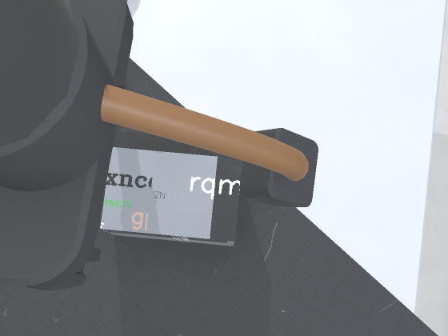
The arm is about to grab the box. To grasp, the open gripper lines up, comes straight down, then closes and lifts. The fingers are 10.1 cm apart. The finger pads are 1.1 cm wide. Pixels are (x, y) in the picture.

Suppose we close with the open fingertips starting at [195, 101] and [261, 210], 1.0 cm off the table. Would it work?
No
